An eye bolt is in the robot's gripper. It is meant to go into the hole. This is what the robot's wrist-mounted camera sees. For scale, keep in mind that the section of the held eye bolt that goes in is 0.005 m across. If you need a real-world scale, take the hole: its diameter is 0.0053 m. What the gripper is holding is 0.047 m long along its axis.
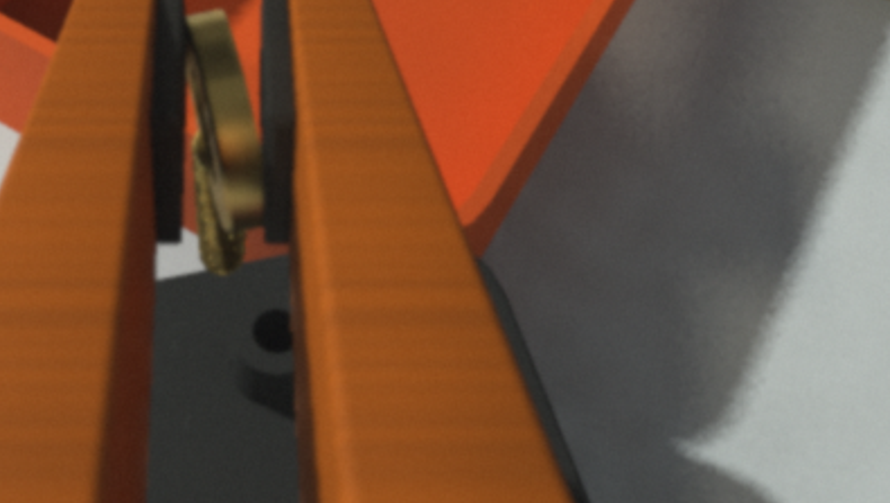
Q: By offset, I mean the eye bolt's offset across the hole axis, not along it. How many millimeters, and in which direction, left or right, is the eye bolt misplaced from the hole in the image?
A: 6.2 mm, left
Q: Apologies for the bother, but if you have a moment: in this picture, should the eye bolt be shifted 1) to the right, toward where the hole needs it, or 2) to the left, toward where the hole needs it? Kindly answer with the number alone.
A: 1
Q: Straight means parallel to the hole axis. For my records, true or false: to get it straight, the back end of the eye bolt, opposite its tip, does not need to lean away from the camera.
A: False
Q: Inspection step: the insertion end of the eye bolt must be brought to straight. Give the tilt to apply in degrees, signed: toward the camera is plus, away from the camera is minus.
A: 15°
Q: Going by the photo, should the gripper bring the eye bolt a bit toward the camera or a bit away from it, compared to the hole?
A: A bit toward the camera, 3.8 mm.
